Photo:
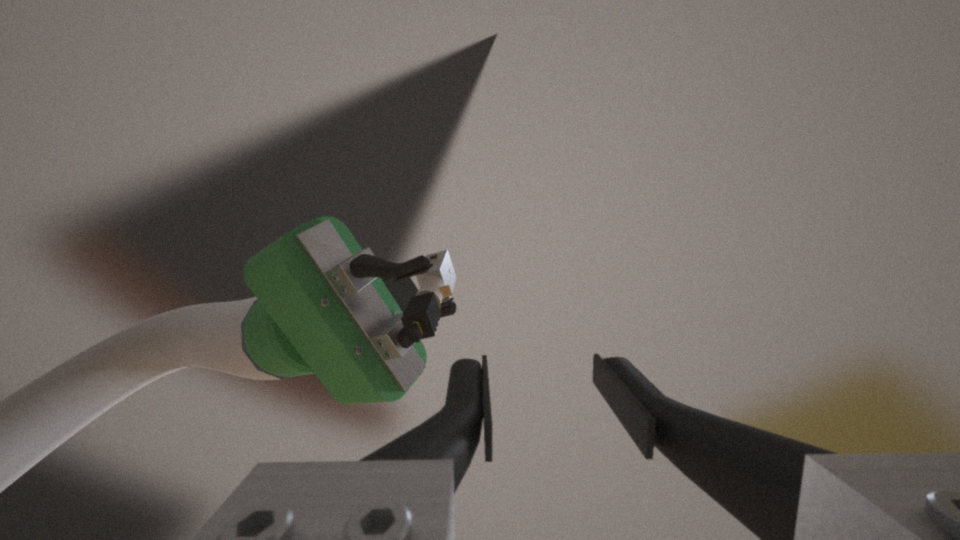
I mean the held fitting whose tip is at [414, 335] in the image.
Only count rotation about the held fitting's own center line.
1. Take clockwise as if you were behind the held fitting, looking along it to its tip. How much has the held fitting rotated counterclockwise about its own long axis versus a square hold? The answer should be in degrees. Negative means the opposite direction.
13
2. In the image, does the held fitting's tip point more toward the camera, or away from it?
Toward
